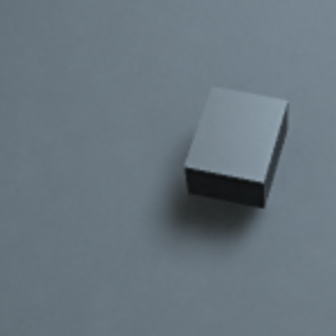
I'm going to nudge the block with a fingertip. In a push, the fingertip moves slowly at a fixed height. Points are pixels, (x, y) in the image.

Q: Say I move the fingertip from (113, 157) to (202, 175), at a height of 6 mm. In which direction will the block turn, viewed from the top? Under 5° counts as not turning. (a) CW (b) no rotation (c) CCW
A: c
